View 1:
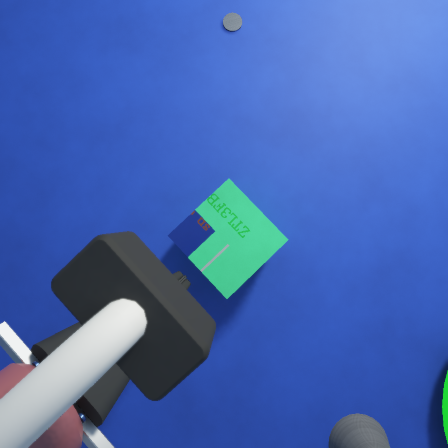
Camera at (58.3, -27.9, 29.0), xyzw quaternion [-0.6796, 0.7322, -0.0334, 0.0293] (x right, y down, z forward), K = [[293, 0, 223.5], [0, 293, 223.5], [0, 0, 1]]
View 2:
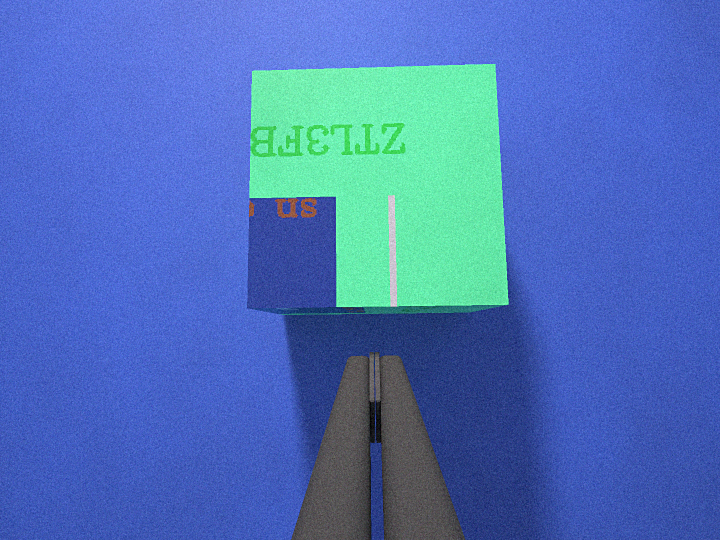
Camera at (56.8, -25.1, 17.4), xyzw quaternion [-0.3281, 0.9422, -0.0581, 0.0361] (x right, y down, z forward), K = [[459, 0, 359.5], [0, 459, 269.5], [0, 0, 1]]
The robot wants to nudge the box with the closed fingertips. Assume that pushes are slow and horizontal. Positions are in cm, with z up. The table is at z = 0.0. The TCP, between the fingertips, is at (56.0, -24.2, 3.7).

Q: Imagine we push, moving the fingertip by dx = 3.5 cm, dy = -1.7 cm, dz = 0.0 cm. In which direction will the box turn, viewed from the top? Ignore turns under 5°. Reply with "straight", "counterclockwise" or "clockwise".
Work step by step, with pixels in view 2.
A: The push goes from (374, 372) to (317, 254).
In view 2, it goes mostly up.
The center of mass is at (374, 206). Projected to the push's height, it's at (374, 196).
The push's line passes left of the center of mass.
Pushing up, left of the center of mass, turns it clockwise.
Answer: clockwise
